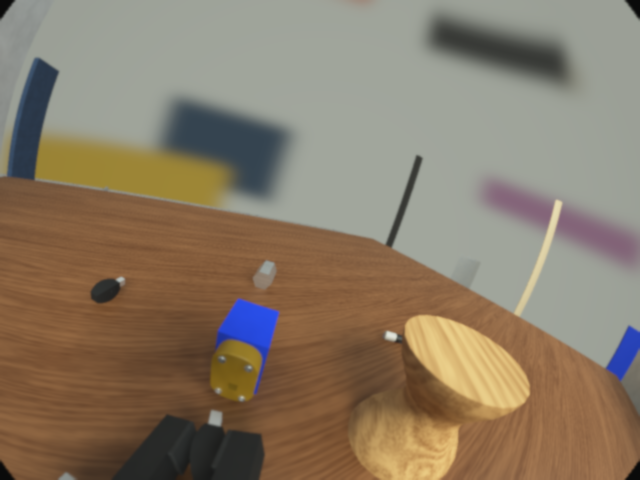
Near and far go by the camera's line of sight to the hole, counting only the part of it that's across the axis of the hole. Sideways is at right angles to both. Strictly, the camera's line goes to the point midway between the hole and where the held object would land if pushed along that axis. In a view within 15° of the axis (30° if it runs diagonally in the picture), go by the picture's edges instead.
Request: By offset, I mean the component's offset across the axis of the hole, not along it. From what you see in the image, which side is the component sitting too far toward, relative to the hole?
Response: The left
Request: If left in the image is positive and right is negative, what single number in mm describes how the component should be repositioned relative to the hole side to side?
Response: -2 mm
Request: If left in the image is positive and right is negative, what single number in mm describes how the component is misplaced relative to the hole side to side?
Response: +2 mm
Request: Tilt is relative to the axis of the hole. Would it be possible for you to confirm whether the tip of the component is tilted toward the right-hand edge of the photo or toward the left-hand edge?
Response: It is tilted toward the left-hand edge.
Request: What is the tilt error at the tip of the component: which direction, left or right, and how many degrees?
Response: Left, 7°
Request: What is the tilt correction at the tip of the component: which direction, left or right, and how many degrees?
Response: Right, 7°
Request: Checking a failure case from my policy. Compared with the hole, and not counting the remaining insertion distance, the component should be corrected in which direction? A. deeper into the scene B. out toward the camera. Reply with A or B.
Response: A
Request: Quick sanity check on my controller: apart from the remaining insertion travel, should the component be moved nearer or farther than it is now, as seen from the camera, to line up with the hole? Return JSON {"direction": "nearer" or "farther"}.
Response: {"direction": "farther"}
